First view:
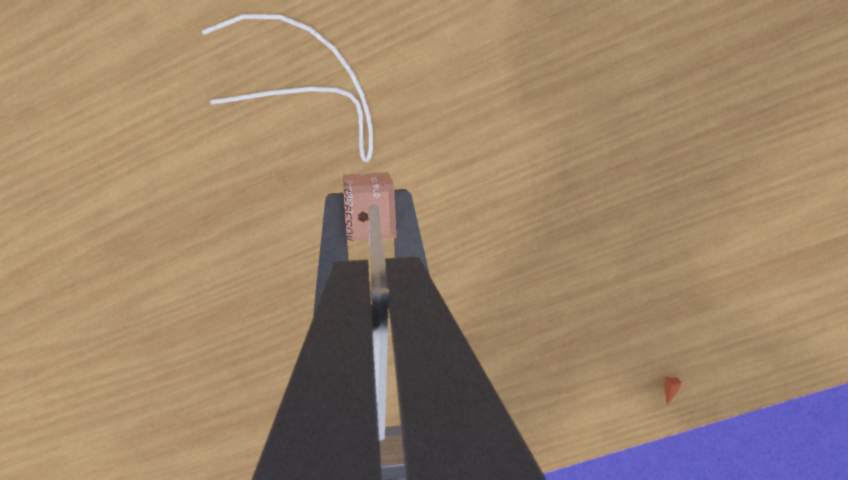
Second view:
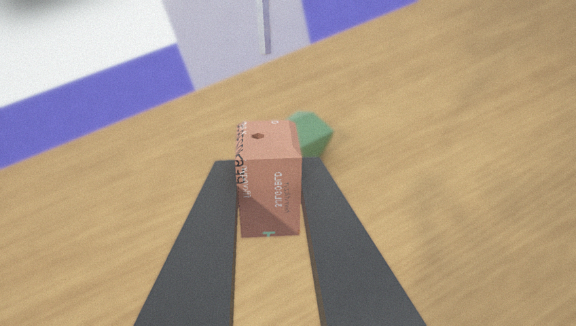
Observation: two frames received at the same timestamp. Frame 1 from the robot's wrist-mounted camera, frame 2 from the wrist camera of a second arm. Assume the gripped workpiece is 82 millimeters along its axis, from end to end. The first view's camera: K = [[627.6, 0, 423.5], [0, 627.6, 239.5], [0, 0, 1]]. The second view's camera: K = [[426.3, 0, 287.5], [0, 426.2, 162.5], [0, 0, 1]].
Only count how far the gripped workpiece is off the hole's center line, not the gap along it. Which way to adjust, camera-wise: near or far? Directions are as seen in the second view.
Near.
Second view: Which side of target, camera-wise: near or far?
Far.
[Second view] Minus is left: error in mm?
2.8 mm
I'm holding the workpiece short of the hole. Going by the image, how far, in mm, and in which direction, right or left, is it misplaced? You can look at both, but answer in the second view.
2.8 mm, right
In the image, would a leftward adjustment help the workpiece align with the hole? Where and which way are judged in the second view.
Yes
